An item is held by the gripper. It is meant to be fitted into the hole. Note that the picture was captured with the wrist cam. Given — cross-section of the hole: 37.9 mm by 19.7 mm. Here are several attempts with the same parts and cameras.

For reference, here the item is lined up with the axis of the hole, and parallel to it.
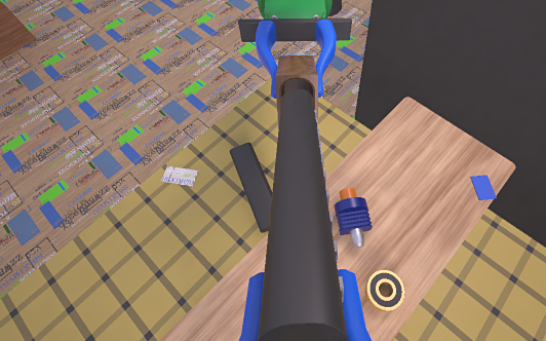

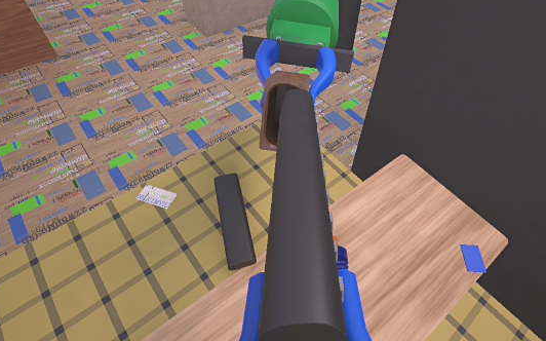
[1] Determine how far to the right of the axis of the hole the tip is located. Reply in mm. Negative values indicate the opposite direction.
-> 8.9

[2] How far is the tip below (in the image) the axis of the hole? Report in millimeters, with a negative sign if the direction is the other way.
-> 0.0
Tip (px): x=297, y=118

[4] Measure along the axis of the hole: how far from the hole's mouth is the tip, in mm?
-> Unclear from nearly end-on: probably 0 to 9 mm. A look from the side would help.

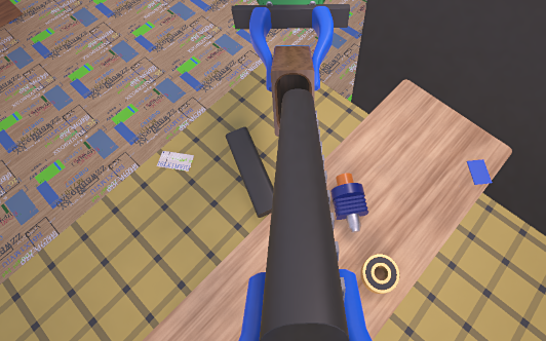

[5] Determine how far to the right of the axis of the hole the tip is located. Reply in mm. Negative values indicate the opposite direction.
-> 2.3

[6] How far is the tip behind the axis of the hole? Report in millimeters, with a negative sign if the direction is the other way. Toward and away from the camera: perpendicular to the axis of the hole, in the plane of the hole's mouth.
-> 3.6
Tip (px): x=298, y=118
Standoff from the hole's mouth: 11.7 mm

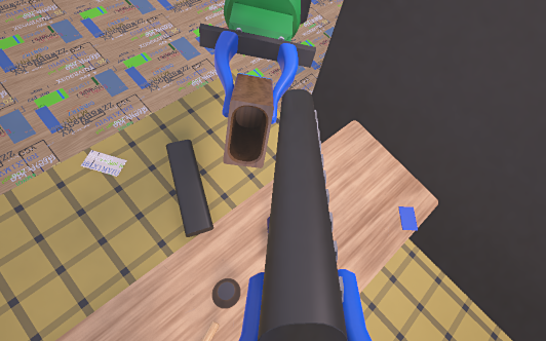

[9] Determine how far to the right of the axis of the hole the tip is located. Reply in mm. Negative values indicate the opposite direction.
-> 30.3

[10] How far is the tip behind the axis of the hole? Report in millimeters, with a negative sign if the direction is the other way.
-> -13.4
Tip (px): x=297, y=118
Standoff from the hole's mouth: 5.9 mm

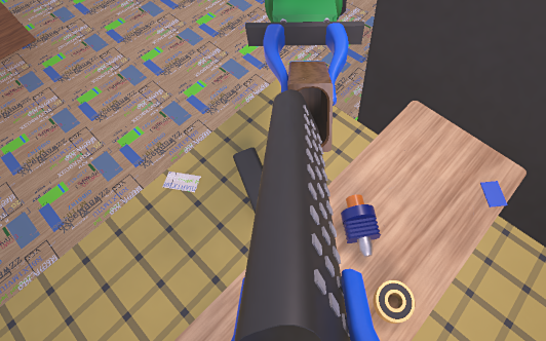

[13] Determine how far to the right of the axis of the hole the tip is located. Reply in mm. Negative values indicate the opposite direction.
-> -8.3

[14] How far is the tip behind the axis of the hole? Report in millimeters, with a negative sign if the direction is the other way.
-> -1.1
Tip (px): x=296, y=118
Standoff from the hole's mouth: 0.1 mm

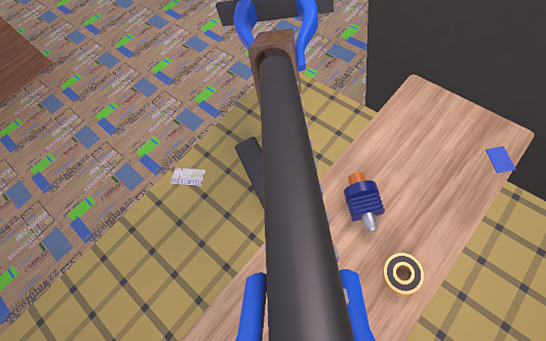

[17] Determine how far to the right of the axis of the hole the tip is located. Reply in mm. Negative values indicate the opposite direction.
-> 0.8

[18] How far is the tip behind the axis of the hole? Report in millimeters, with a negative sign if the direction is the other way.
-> -2.1
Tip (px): x=276, y=87
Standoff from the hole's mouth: 15.6 mm

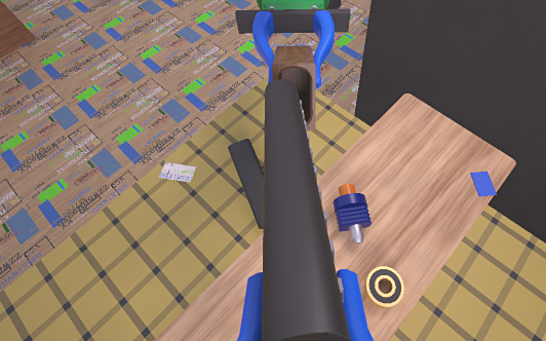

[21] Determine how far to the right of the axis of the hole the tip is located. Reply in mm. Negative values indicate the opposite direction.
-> -6.7

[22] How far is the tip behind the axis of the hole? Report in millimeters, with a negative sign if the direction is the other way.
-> 1.2
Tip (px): x=283, y=109
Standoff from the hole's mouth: 15.6 mm

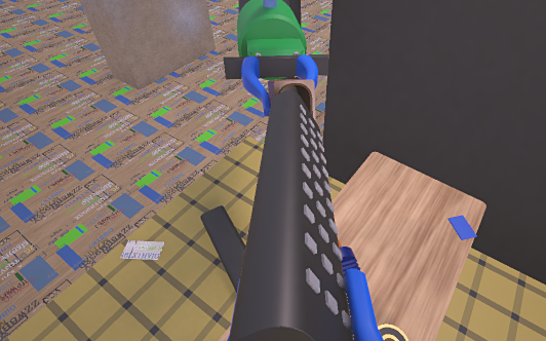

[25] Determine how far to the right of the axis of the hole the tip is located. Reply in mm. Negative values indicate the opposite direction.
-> -2.3

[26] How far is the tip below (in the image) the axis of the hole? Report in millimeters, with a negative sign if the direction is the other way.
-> 0.1
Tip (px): x=296, y=118

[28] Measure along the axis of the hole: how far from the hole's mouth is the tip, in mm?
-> Unclear from nearly end-on: probably 0 to 22 mm. A look from the side would help.
